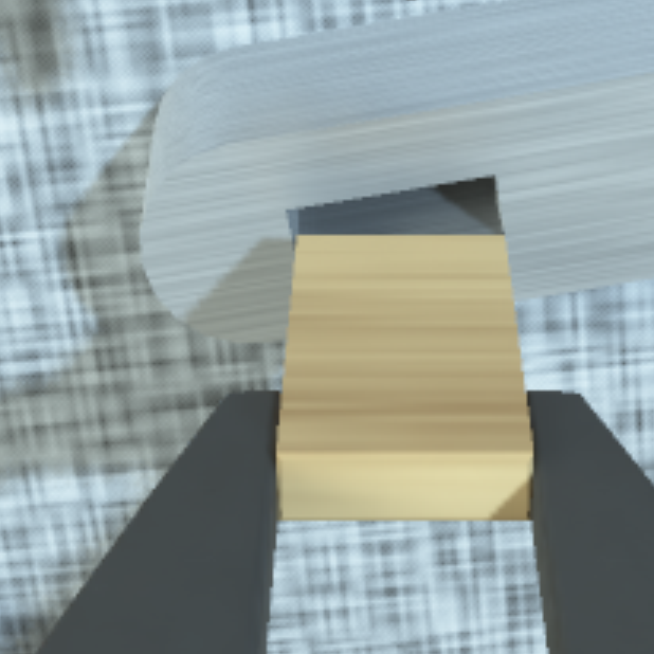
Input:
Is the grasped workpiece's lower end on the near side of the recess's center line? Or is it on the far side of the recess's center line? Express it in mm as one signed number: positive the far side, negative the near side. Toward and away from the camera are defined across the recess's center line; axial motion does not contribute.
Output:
-0.4
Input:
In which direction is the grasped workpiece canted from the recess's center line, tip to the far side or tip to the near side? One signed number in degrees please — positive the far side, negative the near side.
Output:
3
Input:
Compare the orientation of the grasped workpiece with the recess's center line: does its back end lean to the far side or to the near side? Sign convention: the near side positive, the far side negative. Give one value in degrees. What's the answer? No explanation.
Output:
3
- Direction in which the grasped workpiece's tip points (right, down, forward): [0.00, -0.40, 0.92]
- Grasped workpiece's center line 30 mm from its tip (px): (403, 423)
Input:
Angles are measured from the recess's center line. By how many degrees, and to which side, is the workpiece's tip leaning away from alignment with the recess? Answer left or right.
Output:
2 degrees, right
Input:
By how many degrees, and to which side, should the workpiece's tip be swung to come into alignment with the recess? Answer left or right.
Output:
2 degrees, left
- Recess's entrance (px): (396, 225)
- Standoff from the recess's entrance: 8.3 mm
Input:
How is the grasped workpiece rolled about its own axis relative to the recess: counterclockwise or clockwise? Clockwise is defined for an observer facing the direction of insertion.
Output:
Clockwise
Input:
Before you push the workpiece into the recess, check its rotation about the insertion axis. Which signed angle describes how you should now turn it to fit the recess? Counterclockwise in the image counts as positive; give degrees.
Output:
+9°
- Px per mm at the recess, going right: 11.0
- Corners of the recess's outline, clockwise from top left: (286, 210), (495, 175), (505, 240), (299, 274)
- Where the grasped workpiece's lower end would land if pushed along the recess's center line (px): (396, 221)
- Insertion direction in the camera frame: [-0.04, -0.45, 0.89]
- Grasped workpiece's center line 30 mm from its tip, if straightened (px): (421, 441)
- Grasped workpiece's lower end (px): (400, 261)
